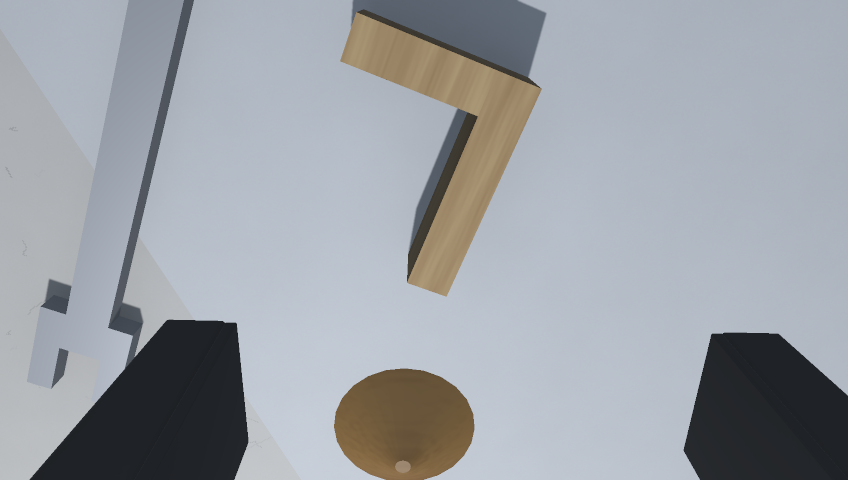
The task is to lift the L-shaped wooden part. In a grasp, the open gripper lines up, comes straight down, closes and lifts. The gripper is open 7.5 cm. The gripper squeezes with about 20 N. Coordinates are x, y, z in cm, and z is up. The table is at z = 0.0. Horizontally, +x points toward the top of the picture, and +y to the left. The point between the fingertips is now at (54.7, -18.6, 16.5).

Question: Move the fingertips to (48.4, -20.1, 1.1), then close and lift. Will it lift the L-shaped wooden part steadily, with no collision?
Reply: No.

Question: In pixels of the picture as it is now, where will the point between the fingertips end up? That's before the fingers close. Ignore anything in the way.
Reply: (473, 296)

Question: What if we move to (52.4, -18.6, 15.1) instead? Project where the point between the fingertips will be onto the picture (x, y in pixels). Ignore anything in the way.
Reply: (462, 442)

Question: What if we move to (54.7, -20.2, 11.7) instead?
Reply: (519, 265)
